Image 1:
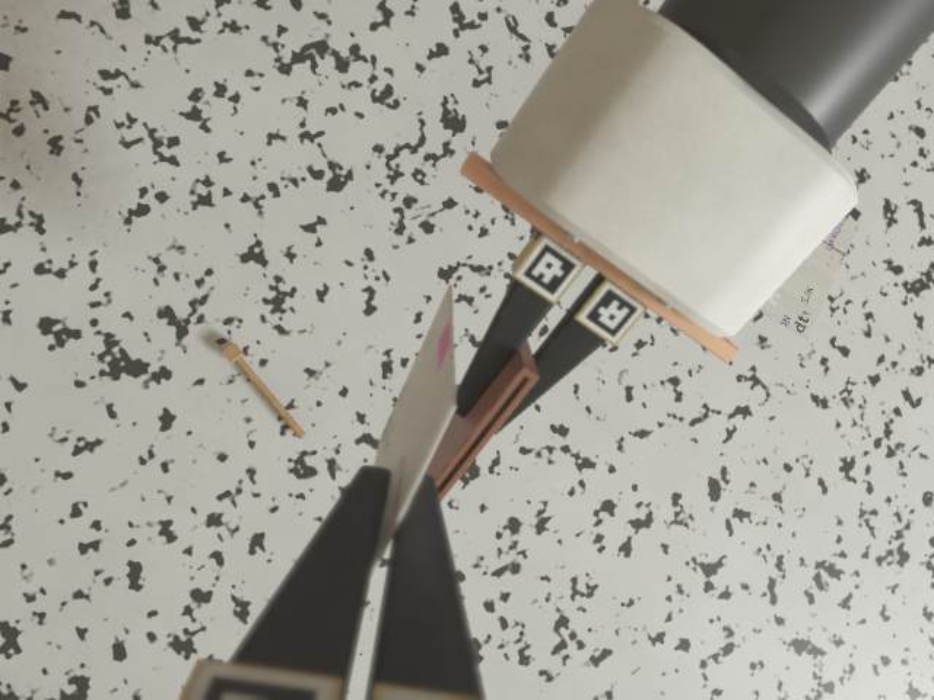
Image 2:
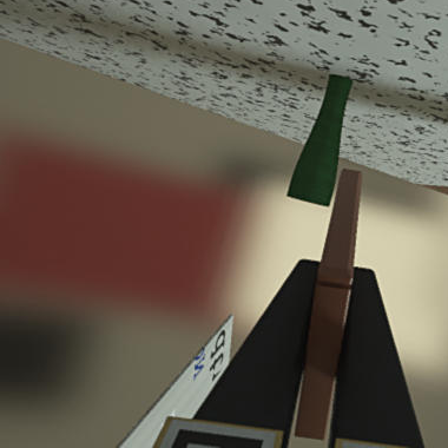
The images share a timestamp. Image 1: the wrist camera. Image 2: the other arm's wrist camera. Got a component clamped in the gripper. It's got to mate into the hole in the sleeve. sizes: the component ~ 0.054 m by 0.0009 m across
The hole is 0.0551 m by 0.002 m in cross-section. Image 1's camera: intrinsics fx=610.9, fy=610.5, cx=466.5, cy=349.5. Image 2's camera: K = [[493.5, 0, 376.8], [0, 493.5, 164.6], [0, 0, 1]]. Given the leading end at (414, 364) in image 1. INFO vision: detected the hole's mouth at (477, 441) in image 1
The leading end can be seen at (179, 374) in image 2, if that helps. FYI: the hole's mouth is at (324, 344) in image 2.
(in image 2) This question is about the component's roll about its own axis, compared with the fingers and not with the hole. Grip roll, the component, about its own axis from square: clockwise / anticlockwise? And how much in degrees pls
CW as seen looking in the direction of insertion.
Clockwise, 13 degrees

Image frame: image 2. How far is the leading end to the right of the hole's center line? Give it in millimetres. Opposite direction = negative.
-34

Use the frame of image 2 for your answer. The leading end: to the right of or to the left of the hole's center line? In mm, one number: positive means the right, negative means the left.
-34

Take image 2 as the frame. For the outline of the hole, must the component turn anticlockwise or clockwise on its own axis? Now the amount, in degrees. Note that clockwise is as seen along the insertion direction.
Clockwise, 10 degrees

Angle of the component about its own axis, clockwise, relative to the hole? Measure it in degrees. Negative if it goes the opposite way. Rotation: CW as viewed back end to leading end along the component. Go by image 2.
-10

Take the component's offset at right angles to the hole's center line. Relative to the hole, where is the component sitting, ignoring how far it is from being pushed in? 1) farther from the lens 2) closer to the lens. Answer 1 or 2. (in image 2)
2

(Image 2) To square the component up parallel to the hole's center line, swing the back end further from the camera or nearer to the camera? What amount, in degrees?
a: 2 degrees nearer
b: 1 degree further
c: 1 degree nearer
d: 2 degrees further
d

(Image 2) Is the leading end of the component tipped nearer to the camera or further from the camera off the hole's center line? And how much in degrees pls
Further, 2 degrees
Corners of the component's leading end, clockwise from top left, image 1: (447, 288), (450, 289), (384, 434), (381, 433)
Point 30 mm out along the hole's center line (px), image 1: (480, 493)
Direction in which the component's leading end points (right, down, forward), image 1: [-0.03, -0.32, 0.95]
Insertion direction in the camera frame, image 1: [-0.01, -0.35, 0.94]
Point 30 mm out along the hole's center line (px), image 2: (309, 434)
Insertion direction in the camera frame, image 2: [0.16, -0.94, -0.30]
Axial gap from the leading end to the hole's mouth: 4 mm
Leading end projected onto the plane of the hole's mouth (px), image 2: (180, 360)
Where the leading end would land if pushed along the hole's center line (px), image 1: (415, 359)
